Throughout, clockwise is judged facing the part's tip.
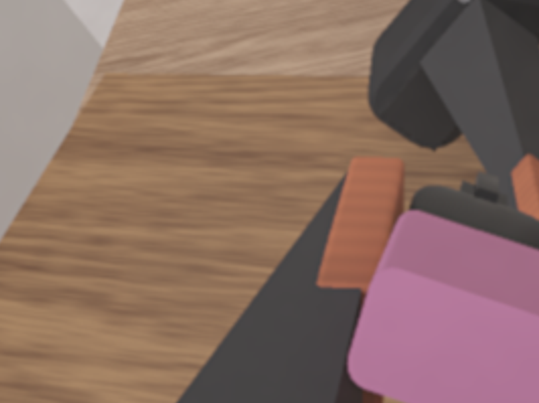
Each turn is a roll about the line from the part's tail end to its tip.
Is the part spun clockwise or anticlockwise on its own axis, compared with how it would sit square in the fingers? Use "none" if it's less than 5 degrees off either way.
anticlockwise
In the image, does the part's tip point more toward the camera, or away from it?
away
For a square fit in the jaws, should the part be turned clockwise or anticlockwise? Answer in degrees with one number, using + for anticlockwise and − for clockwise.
-15
